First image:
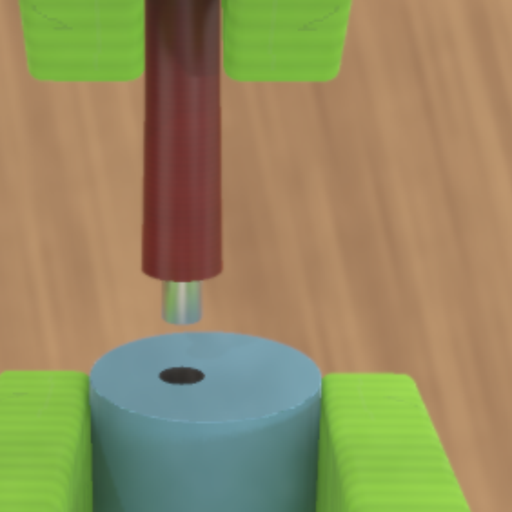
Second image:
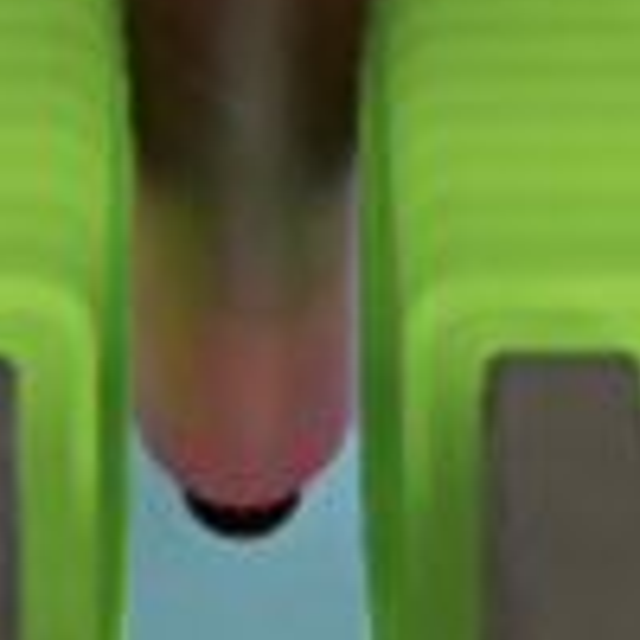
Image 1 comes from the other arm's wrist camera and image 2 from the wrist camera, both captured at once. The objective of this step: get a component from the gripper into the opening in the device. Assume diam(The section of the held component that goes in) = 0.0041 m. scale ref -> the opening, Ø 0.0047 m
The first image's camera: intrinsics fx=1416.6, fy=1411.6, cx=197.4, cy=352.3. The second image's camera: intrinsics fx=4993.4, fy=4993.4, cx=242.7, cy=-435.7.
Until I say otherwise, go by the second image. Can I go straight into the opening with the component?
Yes. It's lined up and straight, so push it straight in.
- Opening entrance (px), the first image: (181, 375)
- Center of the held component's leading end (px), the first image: (181, 317)
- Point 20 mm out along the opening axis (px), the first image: (182, 183)
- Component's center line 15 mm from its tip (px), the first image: (182, 170)
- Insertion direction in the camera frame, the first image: [-0.01, 0.93, 0.38]
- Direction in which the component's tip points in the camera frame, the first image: [-0.01, 0.93, 0.38]
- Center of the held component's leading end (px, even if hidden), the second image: (242, 433)
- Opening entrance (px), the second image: (242, 479)
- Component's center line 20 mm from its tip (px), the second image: (243, 265)
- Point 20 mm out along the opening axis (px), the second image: (242, 322)
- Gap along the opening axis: 6.3 mm
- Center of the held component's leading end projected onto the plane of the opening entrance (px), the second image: (242, 479)
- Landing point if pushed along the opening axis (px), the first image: (181, 375)
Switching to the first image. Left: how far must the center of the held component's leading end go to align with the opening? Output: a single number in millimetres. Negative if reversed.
0.0
